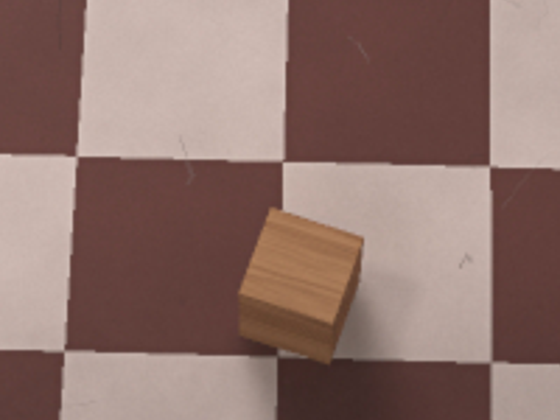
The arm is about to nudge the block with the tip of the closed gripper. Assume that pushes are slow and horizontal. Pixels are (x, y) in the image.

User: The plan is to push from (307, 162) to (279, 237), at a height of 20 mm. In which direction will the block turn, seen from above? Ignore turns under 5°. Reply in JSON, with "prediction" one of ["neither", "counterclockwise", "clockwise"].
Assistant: {"prediction": "counterclockwise"}
